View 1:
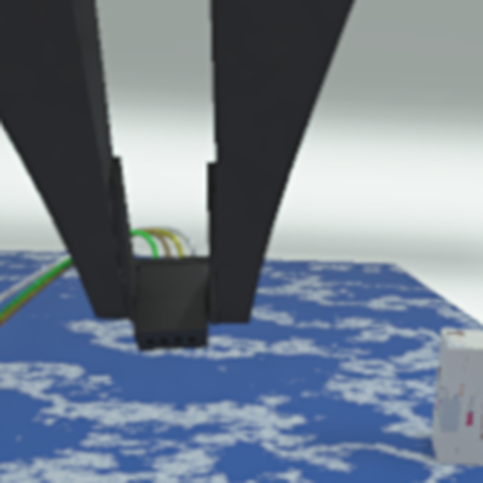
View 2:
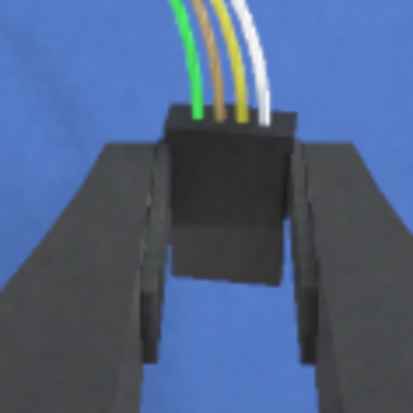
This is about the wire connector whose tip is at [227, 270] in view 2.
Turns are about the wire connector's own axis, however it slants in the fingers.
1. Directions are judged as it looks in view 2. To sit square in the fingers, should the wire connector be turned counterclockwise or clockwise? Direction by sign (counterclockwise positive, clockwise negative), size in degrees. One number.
6.9
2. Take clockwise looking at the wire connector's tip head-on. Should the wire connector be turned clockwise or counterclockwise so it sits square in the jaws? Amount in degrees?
clockwise, 6.9°
